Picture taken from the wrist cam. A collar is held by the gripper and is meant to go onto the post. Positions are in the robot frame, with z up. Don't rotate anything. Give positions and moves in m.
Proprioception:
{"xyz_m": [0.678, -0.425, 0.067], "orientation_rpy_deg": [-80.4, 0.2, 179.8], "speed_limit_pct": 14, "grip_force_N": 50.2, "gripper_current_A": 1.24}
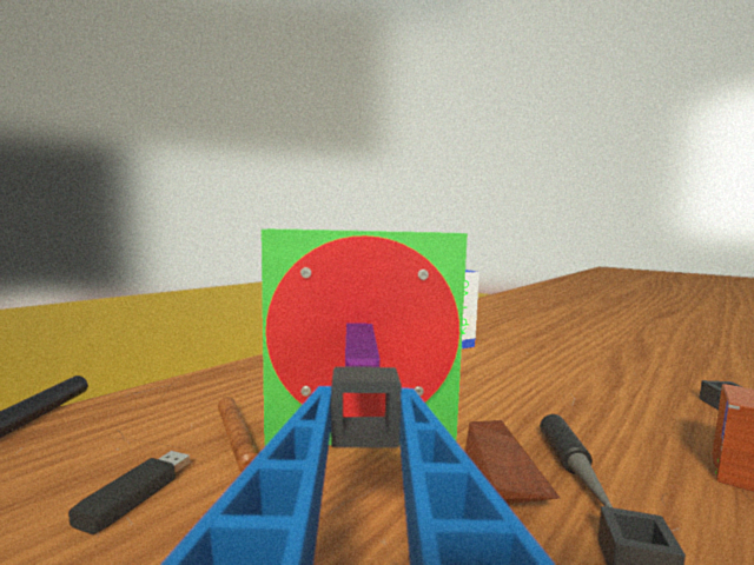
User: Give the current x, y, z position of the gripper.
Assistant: [0.678, -0.425, 0.067]
